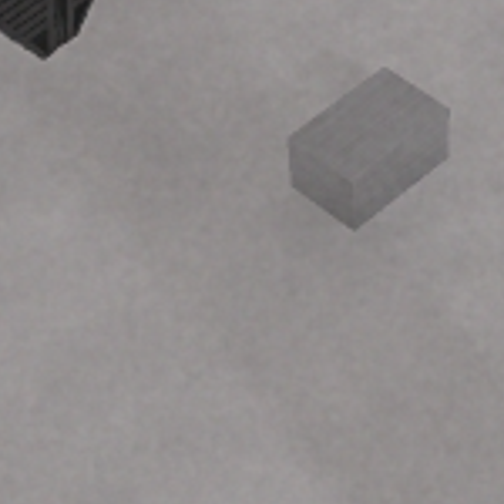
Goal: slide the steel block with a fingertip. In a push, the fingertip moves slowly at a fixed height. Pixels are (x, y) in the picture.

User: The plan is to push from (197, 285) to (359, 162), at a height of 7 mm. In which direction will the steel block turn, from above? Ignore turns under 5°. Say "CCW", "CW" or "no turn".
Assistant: no turn
